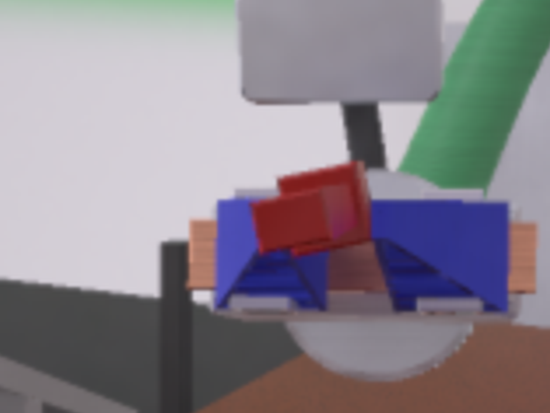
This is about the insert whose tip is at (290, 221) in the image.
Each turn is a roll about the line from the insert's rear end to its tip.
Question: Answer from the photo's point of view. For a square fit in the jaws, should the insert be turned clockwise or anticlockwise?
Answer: Clockwise
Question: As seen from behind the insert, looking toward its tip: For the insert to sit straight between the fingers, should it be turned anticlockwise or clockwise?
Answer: Anticlockwise
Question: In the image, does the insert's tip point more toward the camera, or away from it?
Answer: Toward
